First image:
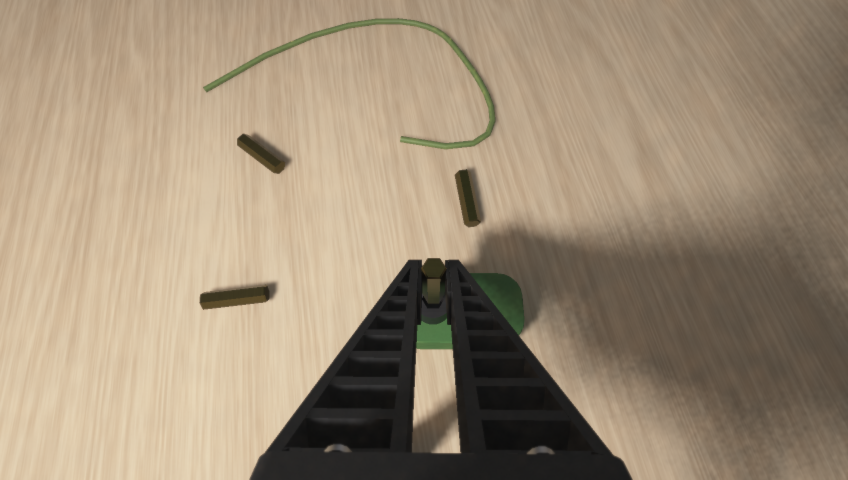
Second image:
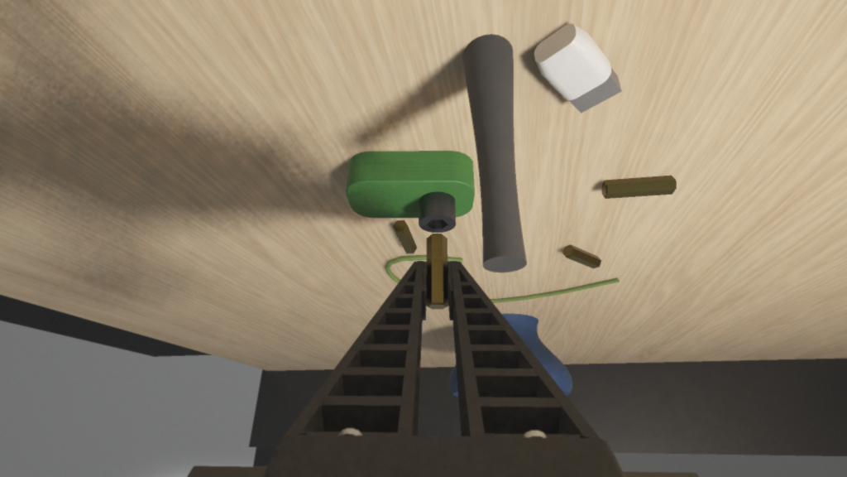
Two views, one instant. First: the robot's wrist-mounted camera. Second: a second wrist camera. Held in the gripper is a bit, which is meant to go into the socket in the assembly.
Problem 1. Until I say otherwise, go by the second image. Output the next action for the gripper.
It's lined up and straight, so slide it straight in.

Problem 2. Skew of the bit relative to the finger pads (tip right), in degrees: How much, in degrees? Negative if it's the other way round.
0
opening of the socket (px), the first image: [433, 298]
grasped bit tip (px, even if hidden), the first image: [433, 294]
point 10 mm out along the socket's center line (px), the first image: [433, 292]
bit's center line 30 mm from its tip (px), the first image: [433, 271]
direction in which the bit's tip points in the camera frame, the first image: [0.03, 0.42, 0.91]
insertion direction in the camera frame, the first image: [0.02, 0.42, 0.91]
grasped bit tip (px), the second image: [436, 237]
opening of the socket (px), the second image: [437, 224]
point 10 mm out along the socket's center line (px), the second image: [437, 243]
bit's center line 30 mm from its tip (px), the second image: [437, 298]
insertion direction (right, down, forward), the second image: [0.01, -0.90, 0.44]
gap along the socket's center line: 6.7 mm
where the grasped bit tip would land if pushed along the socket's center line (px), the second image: [436, 224]
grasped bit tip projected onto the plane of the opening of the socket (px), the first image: [433, 298]
